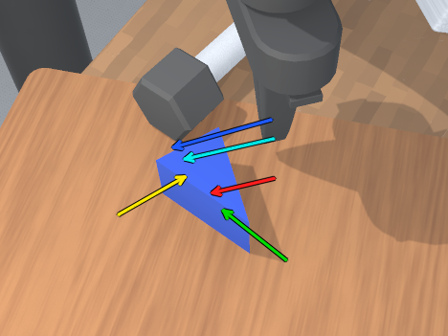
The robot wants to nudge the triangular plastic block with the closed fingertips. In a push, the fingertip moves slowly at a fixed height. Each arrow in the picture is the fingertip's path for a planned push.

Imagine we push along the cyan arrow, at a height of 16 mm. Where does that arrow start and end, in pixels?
From [273, 138] to [185, 159]

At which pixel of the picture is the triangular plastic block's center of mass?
[209, 185]

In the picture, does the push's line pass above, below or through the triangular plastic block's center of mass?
Above it

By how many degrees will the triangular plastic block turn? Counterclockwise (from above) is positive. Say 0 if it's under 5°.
47
